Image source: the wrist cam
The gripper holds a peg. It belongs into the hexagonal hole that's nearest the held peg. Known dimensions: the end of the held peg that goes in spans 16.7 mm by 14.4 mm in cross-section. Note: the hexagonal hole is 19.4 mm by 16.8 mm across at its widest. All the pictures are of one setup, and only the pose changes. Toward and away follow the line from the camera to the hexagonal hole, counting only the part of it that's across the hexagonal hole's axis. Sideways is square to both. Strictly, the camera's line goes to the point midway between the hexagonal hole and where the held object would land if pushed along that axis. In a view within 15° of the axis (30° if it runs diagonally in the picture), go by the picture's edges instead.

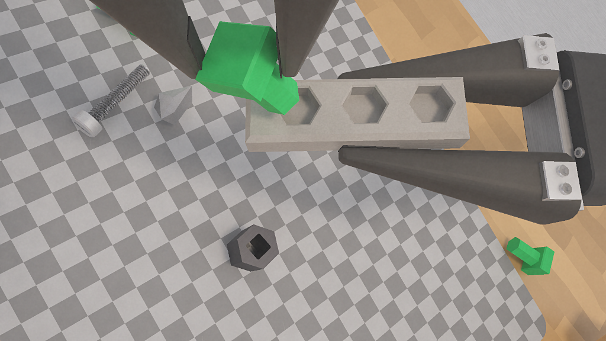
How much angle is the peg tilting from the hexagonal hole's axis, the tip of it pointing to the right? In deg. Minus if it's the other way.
26.2

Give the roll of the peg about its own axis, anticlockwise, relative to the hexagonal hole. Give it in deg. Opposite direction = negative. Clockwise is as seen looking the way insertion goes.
-23.2

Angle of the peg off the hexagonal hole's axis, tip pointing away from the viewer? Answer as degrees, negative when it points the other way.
-5.8
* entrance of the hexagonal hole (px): (297, 105)
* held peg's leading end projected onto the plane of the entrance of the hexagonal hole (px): (283, 105)

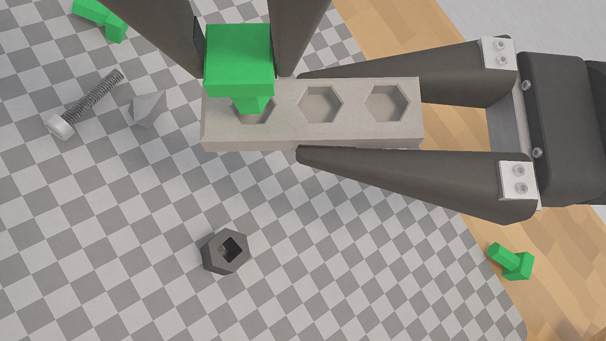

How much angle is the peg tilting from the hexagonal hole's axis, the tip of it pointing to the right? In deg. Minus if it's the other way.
0.0

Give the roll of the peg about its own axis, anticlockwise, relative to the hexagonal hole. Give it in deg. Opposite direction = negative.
0.0

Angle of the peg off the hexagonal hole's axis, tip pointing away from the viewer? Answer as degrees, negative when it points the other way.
0.0
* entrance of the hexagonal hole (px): (252, 104)
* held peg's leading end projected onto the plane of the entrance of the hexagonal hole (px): (252, 104)

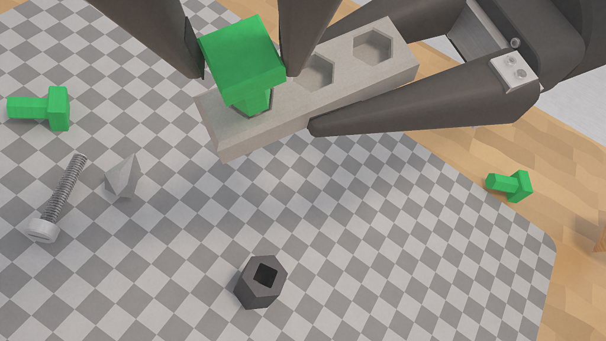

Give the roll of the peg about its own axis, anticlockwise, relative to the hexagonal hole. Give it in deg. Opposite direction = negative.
-0.6

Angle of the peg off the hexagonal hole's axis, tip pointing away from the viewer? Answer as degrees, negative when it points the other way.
5.3
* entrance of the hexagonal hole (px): (251, 97)
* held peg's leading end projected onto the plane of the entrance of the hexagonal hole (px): (252, 101)

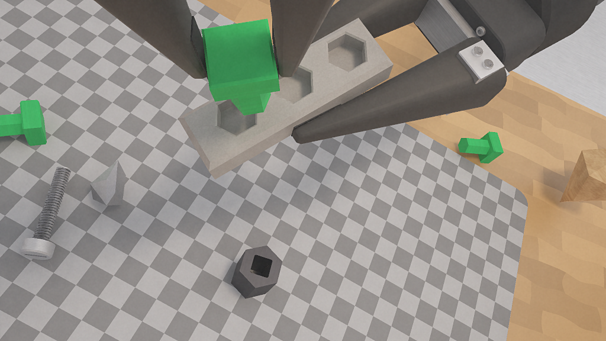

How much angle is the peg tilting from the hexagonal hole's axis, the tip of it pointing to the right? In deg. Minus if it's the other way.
0.0

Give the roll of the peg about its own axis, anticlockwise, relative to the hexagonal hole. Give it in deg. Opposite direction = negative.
-21.7

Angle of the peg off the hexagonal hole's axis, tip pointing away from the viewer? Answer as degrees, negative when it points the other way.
0.0
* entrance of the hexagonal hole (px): (236, 114)
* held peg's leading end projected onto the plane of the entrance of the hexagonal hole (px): (253, 108)

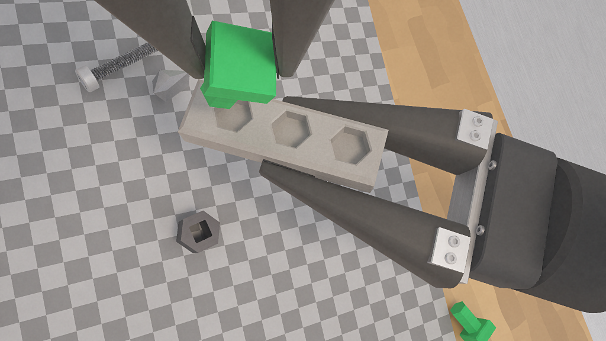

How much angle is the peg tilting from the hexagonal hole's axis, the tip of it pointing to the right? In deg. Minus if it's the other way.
-19.4

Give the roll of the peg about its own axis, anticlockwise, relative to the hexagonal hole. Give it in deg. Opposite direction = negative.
17.2

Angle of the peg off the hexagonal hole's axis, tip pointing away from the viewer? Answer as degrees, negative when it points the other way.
15.2
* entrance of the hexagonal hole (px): (232, 112)
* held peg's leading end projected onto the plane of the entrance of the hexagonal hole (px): (230, 117)

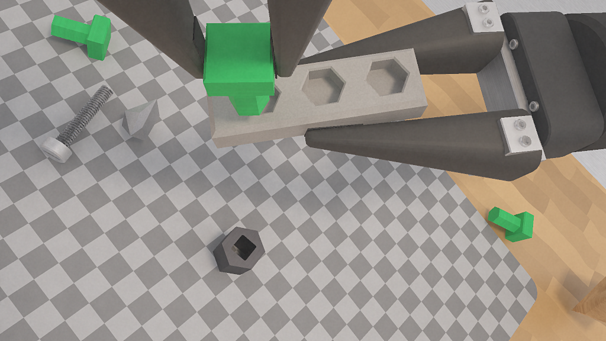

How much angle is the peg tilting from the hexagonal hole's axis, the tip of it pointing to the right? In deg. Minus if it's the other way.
-1.3

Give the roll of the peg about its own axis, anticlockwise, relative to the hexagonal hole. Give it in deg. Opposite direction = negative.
-8.2

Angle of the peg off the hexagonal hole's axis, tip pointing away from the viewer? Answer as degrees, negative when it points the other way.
-1.6
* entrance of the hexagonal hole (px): (258, 95)
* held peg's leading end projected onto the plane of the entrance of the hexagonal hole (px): (252, 108)

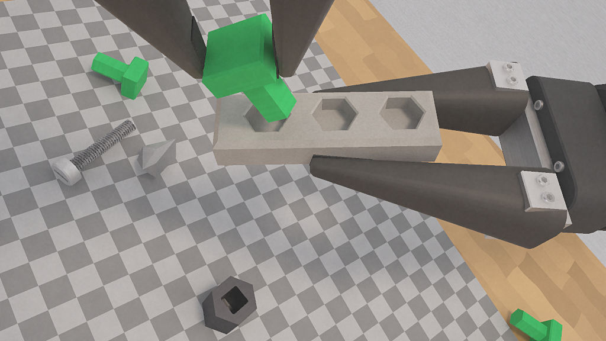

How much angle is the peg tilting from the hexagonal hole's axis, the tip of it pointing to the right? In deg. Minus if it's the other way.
21.6

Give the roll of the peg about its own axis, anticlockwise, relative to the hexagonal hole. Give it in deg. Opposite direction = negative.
-0.6
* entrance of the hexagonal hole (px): (266, 114)
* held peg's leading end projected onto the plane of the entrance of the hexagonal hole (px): (279, 118)

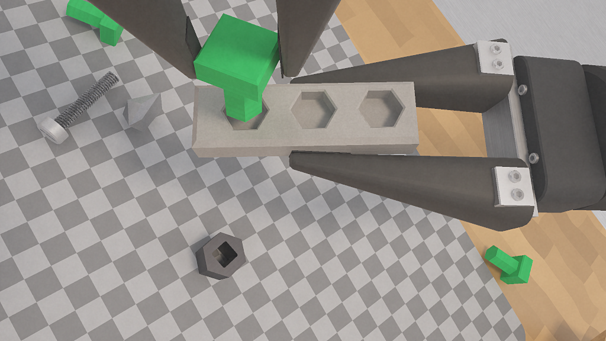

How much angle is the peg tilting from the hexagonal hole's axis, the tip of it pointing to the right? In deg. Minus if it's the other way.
-7.6

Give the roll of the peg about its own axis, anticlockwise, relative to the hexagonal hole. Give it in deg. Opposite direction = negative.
-22.3

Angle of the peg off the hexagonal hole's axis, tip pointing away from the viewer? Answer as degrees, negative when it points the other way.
-6.4
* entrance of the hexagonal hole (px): (245, 110)
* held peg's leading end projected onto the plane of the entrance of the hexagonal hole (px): (245, 110)
